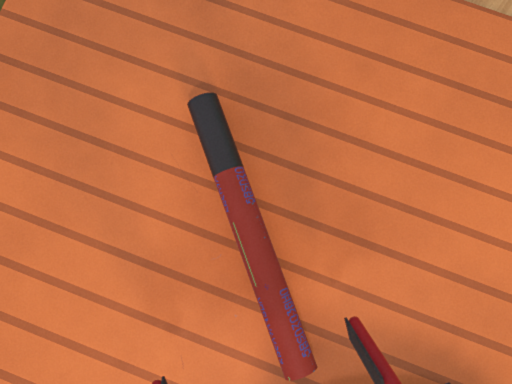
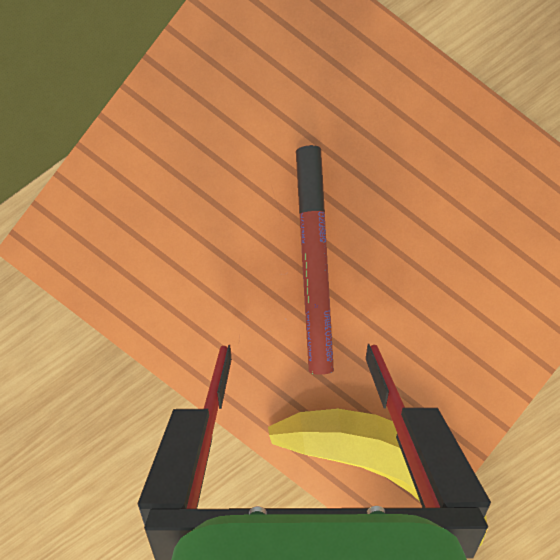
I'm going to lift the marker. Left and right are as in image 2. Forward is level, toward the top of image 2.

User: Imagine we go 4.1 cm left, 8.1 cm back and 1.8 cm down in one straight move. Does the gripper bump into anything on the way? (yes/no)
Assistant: yes
